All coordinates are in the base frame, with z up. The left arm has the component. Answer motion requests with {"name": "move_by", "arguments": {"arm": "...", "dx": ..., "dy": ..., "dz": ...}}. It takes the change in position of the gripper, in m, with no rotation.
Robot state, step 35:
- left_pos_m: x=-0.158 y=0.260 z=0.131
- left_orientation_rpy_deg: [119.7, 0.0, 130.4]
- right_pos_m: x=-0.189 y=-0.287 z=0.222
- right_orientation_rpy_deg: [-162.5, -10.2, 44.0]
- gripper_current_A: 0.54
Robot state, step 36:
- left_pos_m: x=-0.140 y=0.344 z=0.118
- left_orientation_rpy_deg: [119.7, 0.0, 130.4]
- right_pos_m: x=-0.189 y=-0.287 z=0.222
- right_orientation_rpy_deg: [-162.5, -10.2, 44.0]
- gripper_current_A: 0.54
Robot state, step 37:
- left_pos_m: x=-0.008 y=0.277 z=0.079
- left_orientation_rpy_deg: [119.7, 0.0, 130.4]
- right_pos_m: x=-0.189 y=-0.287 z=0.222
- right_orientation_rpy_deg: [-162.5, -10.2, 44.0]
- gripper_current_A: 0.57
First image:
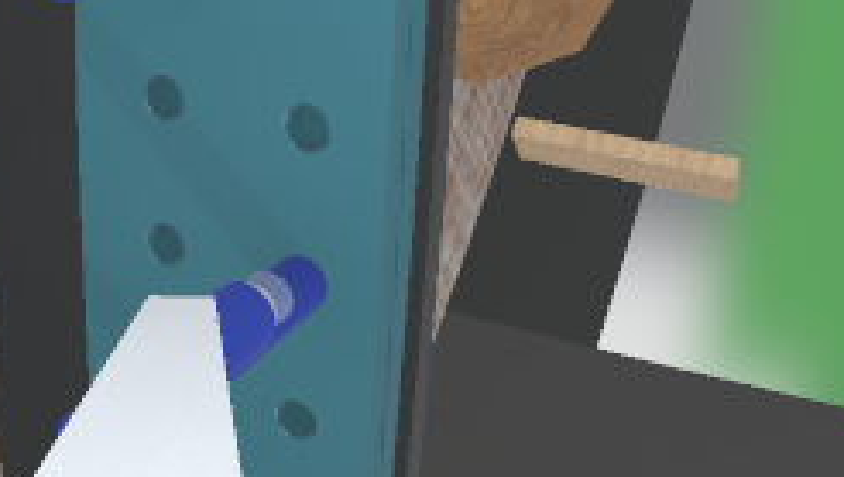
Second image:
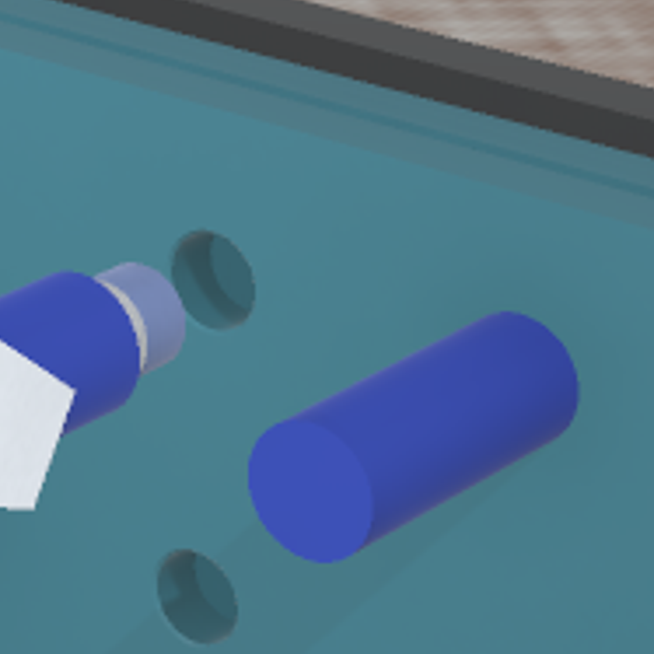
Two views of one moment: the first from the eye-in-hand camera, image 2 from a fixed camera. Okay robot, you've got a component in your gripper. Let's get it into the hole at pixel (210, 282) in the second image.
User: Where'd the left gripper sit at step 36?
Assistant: x=-0.140 y=0.344 z=0.118
